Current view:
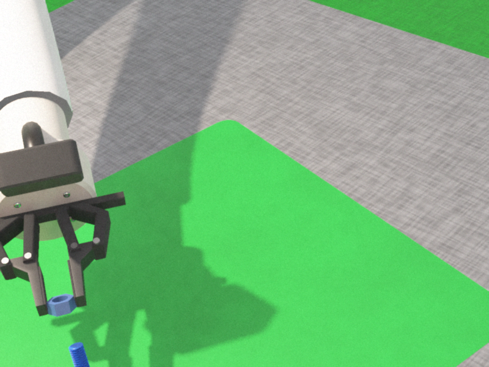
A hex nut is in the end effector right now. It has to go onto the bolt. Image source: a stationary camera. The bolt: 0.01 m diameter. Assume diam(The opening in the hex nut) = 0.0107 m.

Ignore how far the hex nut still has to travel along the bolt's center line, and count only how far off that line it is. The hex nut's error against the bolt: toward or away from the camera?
Toward
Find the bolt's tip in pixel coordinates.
(75, 345)
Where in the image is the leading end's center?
(62, 311)
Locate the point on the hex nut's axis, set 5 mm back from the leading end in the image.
(61, 304)
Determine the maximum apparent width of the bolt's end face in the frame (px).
15 px
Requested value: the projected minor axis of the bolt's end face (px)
5 px
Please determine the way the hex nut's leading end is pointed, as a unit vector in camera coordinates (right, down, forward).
[0.17, 0.96, 0.24]
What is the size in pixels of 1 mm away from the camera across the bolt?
0.6
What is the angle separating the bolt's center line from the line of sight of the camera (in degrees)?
68°
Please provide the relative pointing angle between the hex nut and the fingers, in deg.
52°
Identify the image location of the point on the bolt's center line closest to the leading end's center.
(63, 308)
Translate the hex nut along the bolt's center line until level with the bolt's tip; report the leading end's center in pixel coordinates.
(74, 348)
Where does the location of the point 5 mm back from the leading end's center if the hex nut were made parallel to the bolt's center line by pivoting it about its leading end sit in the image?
(60, 304)
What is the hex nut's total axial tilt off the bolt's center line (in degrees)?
4°
